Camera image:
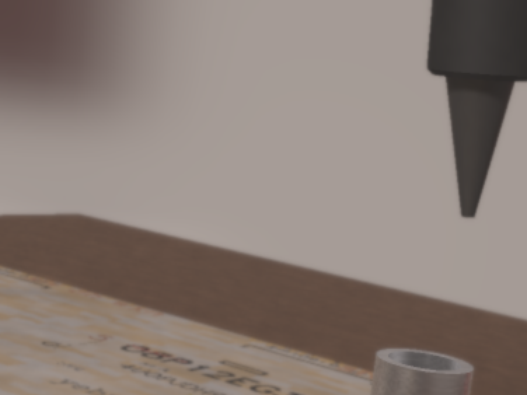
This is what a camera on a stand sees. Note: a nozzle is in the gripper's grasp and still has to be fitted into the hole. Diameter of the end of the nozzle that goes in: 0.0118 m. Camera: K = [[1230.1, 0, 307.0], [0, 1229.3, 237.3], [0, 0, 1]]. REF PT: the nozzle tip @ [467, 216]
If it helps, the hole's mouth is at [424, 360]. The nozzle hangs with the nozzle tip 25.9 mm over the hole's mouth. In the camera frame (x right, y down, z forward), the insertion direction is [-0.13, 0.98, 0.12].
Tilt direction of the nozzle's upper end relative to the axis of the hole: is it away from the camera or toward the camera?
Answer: Toward
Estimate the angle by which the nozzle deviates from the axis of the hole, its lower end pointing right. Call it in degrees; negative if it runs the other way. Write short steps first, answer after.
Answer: Lower end at [467, 216]
30 mm back along its center line: [483, 40]
If it were straight, that would be at [494, 41]
The difference has a component of 11.1 px left
At about 6.0 px/mm, that's 11.1 / 6.0 = 1.8 mm
Its upper end leans asin(1.8 / 30) = 3° that way, so its lower end points right
Answer: 3
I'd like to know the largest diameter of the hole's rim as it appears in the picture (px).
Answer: 75
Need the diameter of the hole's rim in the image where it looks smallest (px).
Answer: 15
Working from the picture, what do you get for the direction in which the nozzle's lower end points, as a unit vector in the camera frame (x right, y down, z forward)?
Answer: [-0.06, 0.98, 0.18]
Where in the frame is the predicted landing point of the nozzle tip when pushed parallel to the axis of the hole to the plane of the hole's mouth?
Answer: [445, 363]
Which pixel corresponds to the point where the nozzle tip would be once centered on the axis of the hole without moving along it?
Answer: [446, 214]
